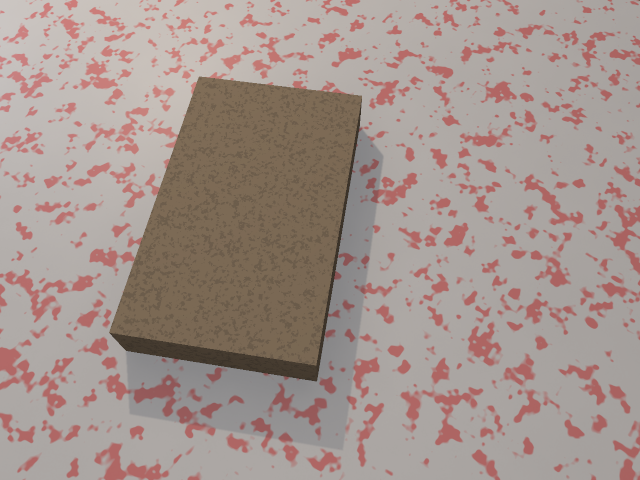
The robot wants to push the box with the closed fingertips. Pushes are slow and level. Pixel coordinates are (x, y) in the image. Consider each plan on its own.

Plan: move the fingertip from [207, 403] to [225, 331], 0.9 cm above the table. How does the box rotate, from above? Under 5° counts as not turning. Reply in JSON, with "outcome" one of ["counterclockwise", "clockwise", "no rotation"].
{"outcome": "no rotation"}

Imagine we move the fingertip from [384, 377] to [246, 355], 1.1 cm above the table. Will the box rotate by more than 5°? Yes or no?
Yes

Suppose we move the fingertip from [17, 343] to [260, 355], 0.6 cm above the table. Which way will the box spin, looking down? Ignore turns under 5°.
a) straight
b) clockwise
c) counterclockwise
c

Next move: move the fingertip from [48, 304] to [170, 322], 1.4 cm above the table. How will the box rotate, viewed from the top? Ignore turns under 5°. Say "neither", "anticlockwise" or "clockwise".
anticlockwise

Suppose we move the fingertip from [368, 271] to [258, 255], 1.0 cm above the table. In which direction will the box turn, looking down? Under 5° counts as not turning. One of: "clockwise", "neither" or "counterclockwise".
clockwise

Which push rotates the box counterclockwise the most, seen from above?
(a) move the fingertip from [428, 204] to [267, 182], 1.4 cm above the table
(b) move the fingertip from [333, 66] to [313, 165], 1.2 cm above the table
(a)

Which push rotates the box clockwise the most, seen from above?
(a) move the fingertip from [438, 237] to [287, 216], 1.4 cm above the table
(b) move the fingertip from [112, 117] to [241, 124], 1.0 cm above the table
(b)

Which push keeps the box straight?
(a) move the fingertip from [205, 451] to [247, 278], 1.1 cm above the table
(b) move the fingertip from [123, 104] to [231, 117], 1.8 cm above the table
(a)
